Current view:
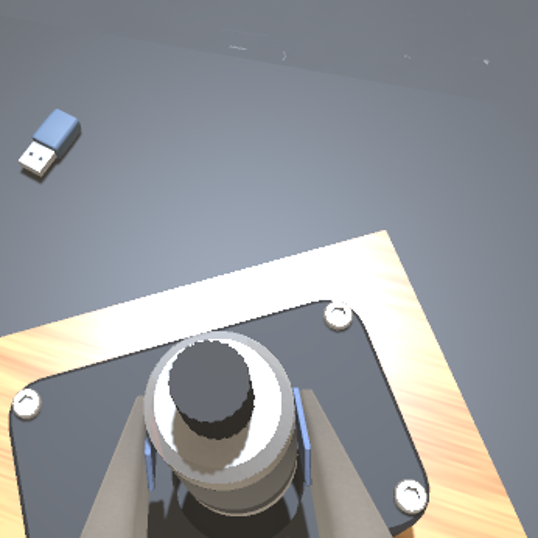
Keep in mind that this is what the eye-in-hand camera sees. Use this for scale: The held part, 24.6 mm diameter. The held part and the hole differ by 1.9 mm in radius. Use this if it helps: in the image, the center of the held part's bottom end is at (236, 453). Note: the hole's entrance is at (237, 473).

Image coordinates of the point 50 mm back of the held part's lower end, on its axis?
(211, 388)
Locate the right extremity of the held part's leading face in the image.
(287, 451)
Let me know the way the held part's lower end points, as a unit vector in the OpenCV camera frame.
[0.16, 0.50, 0.85]
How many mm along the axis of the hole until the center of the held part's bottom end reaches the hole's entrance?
Can't tell exactly from nearly end-on: probably 0 to 14 mm. A look from the side would help.
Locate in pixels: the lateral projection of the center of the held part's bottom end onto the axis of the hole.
(237, 465)
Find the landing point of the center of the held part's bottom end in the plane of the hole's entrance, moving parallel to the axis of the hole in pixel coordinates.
(236, 461)
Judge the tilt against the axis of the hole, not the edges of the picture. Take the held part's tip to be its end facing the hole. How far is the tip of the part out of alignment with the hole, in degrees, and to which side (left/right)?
4.3 degrees, right
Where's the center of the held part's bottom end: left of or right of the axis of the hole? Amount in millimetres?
0.0 mm
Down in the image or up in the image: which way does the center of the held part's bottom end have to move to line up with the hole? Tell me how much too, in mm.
Down, 2.4 mm
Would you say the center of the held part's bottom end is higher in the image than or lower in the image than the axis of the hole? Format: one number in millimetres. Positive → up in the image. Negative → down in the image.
2.4
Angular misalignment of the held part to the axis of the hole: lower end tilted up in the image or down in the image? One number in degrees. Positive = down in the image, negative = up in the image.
0.3
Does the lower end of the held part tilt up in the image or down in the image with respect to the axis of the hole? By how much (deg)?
Down, 0.3°
